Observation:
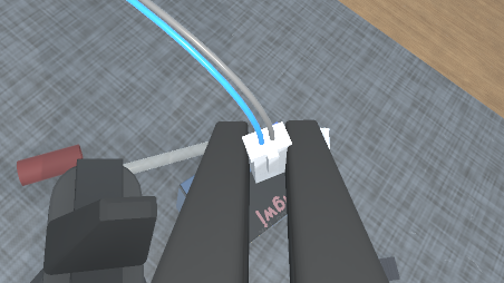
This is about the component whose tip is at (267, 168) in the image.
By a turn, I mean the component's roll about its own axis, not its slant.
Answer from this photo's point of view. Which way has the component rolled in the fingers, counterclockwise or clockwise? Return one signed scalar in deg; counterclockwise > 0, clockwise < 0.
21
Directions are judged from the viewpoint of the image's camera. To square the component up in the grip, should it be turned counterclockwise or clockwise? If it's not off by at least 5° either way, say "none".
Clockwise
